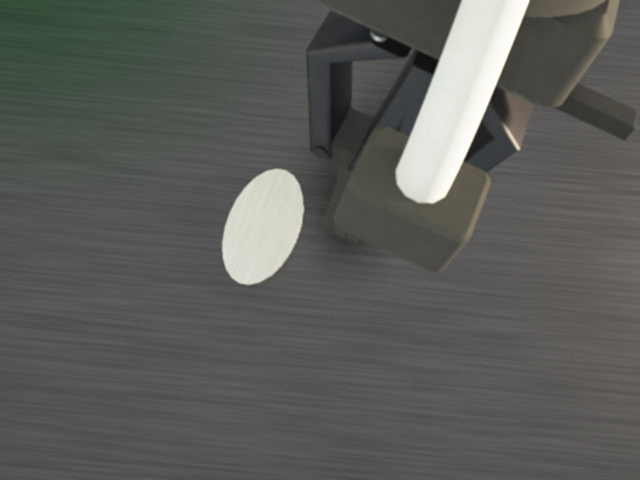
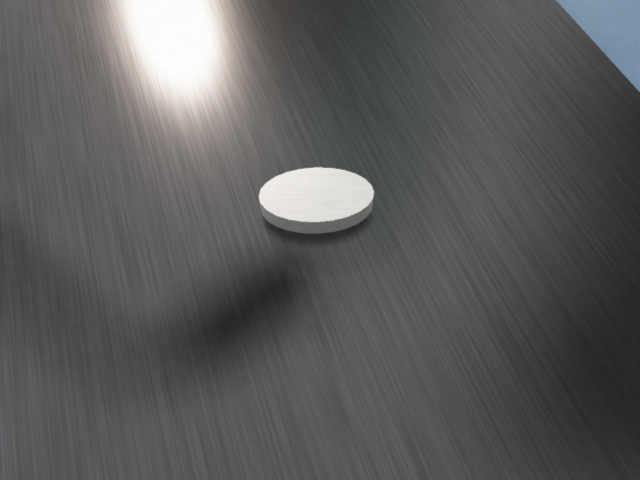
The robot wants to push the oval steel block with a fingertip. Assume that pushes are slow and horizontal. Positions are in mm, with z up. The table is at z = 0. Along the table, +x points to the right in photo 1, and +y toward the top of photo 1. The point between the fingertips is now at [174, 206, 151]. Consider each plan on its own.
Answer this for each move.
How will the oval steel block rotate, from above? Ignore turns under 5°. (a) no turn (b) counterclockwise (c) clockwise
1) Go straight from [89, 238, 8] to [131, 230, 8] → c
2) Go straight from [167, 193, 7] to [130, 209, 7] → a
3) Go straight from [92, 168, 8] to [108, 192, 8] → a
